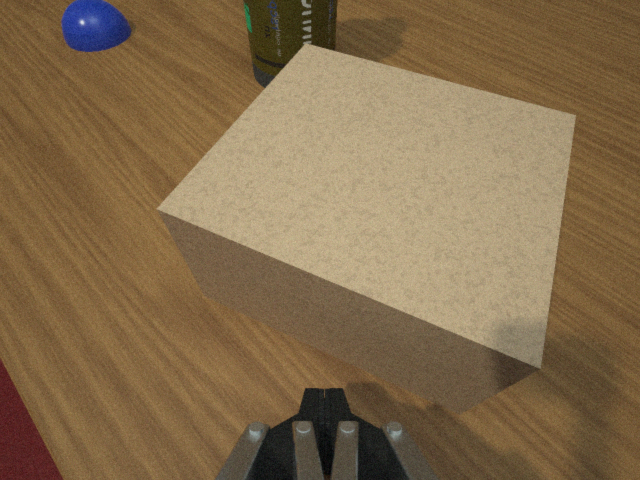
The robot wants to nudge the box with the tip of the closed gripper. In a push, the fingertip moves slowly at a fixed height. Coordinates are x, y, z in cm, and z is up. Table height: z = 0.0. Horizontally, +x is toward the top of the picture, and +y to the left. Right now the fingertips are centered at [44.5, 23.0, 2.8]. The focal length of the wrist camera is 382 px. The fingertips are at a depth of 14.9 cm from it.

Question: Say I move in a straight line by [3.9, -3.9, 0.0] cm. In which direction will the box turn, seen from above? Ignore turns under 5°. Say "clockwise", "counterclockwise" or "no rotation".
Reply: counterclockwise
